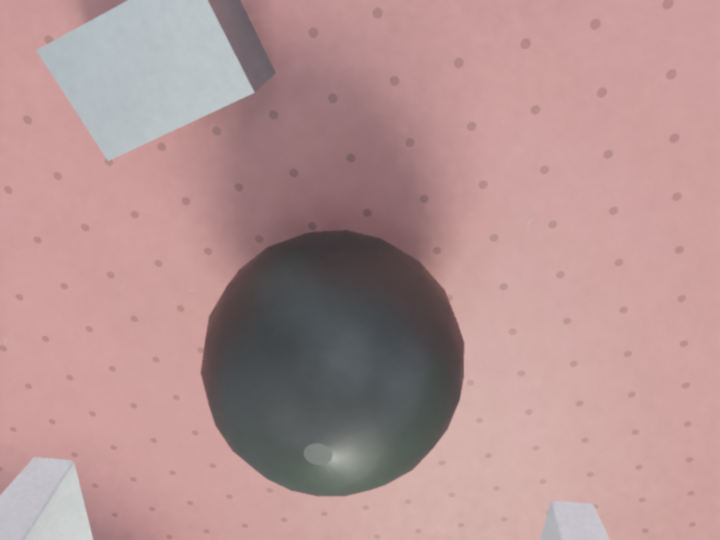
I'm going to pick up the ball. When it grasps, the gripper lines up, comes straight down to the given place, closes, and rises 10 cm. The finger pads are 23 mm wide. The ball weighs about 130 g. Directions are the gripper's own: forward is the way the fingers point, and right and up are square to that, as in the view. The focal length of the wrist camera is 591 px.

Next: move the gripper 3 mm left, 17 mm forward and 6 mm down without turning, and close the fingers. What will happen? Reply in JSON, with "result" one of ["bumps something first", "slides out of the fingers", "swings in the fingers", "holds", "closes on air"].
{"result": "closes on air"}

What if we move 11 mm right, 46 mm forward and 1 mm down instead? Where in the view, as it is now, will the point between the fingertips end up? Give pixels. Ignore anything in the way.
[373, 379]

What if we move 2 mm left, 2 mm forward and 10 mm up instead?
[298, 478]
